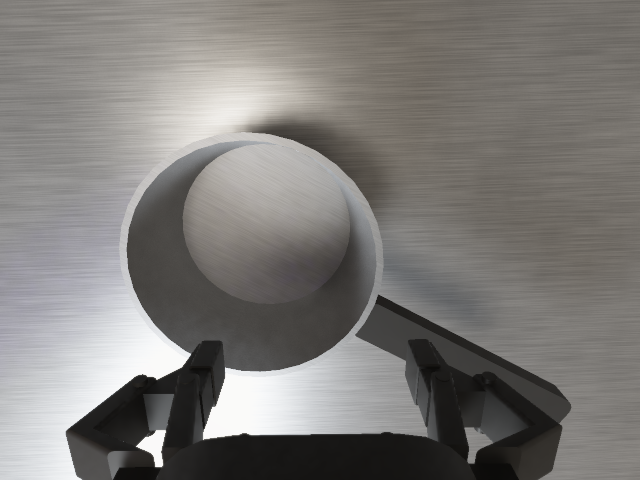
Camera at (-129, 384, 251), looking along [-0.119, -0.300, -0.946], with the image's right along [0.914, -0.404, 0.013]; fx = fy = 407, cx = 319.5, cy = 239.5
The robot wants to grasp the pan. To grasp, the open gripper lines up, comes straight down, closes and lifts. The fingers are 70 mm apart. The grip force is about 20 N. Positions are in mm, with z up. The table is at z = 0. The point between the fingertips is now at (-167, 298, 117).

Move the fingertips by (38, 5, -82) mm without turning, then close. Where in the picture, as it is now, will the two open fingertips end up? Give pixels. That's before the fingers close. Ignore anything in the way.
(311, 241) and (435, 240)

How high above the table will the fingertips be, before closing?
35 mm

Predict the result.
It's held firmly, and lifts cleanly.

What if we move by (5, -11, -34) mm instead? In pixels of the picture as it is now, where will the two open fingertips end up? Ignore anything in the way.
(259, 330) and (408, 329)
